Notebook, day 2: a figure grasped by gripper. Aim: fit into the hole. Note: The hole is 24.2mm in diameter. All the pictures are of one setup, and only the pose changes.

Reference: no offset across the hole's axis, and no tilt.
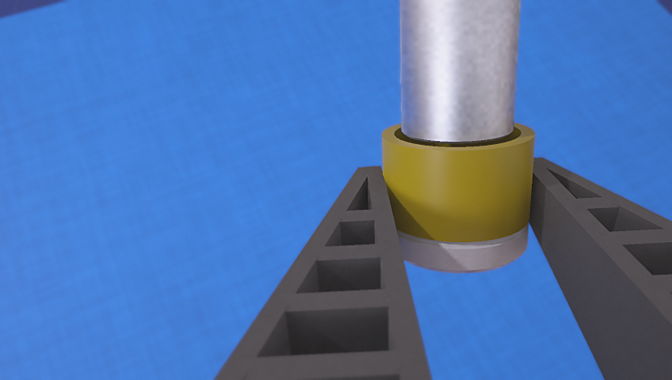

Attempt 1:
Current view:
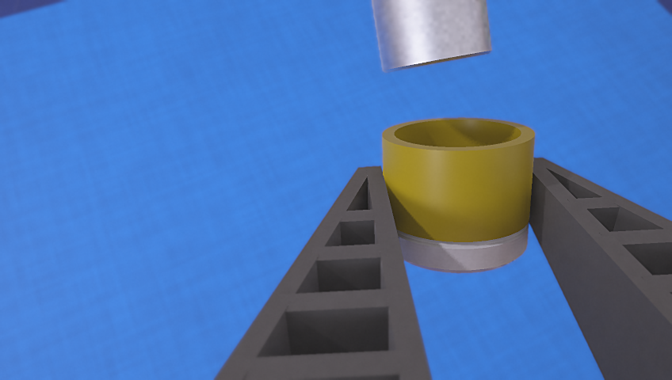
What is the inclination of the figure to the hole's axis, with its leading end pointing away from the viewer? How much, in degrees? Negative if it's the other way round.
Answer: -6
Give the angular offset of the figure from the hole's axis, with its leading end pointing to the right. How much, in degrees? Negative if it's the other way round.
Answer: 8
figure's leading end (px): (436, 63)

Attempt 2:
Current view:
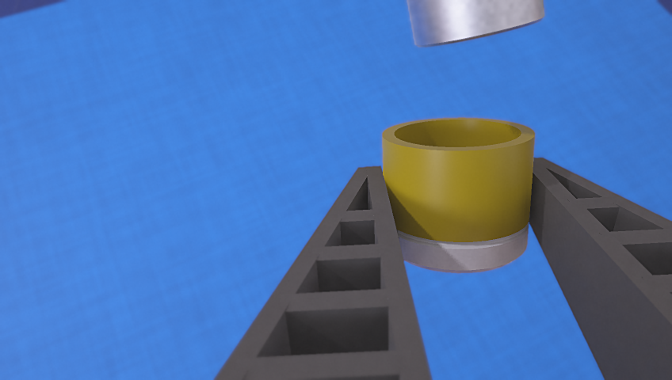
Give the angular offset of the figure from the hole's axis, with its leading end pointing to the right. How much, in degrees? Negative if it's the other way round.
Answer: 10
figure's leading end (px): (477, 33)

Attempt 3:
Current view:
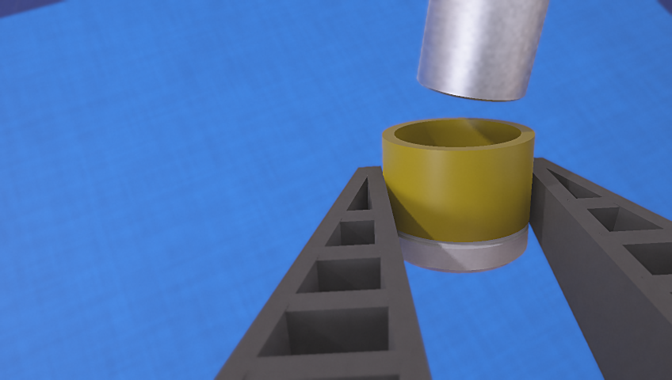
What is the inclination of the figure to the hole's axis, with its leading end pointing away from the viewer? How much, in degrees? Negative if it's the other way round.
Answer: 4
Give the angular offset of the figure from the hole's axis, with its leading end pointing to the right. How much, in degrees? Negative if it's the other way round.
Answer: -10
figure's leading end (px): (469, 87)

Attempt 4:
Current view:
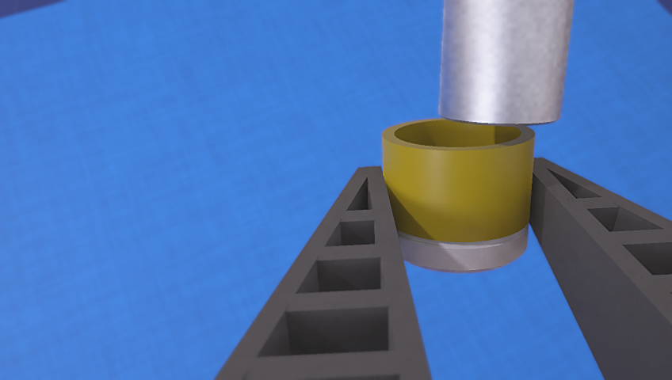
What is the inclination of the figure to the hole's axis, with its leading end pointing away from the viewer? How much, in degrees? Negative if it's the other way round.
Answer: -3
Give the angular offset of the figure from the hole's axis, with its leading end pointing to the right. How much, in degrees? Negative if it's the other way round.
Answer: -2
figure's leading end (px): (497, 117)

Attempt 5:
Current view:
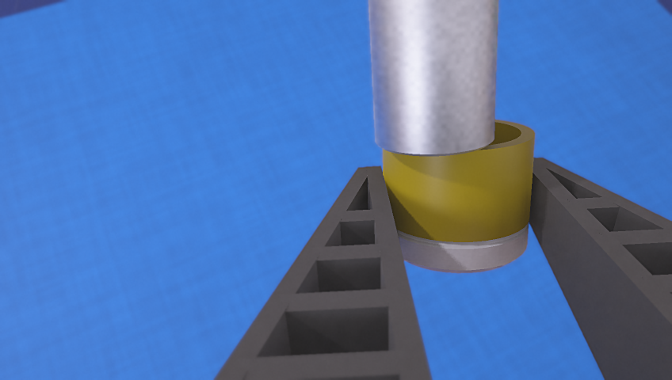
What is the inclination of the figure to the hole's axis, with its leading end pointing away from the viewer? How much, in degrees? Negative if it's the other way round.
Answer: 1
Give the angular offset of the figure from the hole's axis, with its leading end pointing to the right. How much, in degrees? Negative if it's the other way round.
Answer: 1
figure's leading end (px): (433, 140)

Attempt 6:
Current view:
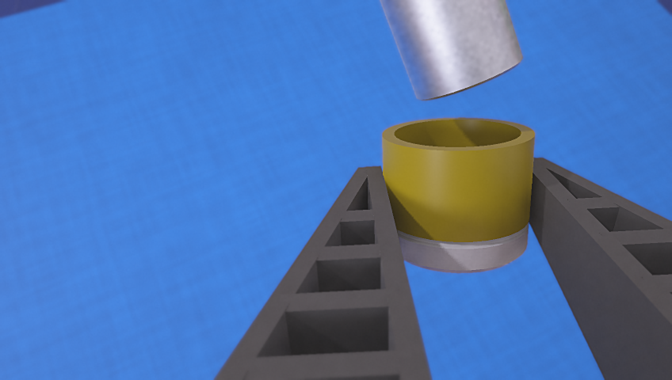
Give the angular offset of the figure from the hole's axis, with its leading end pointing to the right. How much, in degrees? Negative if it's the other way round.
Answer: 20
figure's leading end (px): (468, 79)
